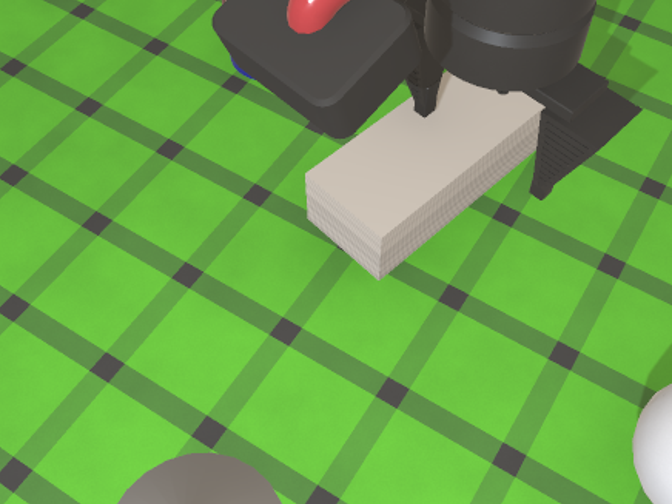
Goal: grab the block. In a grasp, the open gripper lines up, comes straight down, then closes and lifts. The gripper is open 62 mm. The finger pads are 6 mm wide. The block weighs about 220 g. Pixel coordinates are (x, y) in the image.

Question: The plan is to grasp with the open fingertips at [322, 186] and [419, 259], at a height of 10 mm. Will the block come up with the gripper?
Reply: Yes.
